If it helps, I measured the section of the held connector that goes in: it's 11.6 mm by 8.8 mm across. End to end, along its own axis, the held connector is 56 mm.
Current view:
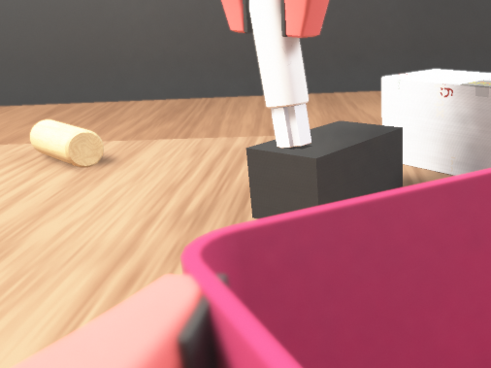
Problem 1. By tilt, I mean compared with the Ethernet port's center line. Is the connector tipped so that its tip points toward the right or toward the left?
Its tip points toward the right.
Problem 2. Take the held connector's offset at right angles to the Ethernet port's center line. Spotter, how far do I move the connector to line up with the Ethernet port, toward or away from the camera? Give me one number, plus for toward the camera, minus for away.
-39.0 mm
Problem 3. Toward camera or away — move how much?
39.0 mm away from the camera.
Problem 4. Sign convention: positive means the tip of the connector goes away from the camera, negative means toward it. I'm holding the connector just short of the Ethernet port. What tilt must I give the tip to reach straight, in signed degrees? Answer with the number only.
5
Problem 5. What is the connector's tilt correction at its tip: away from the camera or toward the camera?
The tip needs 5° away from the camera.
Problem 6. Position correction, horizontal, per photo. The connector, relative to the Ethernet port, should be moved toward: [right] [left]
Right
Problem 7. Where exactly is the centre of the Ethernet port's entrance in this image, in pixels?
(296, 145)
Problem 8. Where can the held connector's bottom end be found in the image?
(294, 144)
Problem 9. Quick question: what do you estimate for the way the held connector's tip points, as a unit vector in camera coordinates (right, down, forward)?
[0.13, 0.96, 0.25]
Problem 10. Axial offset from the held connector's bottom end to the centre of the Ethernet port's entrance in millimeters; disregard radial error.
9.4 mm
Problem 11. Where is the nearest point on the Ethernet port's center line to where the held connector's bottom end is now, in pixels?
(295, 125)
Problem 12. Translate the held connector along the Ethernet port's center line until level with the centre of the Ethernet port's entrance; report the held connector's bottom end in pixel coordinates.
(296, 169)
